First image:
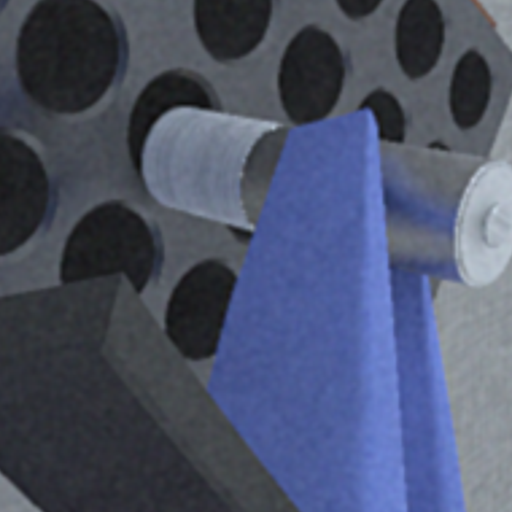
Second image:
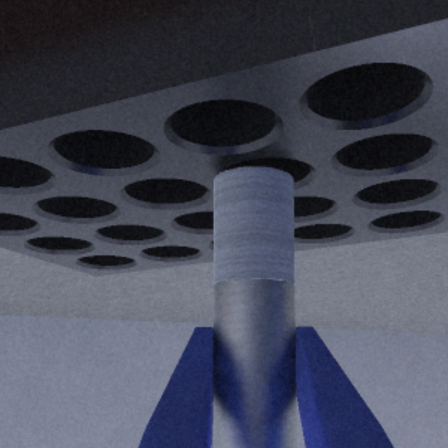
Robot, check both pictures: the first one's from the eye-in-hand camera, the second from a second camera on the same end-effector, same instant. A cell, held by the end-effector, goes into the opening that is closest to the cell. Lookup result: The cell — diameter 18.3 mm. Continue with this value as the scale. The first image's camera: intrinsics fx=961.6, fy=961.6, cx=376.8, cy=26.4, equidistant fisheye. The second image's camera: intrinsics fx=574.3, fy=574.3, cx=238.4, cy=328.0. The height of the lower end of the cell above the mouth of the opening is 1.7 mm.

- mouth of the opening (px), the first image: (177, 130)
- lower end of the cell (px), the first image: (180, 157)
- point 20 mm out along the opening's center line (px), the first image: (251, 145)
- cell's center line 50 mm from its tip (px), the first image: (405, 207)
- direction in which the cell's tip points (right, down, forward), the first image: [-0.80, -0.06, 0.60]
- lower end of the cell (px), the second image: (253, 179)
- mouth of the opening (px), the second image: (267, 177)
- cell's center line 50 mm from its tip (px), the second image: (254, 399)
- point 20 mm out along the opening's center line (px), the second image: (270, 260)
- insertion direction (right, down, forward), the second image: [-0.03, -0.99, 0.12]
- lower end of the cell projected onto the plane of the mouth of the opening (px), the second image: (253, 172)
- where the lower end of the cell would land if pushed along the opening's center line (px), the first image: (174, 156)
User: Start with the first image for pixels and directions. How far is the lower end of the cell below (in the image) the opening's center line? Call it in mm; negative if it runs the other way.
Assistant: 4.7
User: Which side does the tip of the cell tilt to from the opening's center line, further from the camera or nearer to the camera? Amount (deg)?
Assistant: nearer, 2 deg
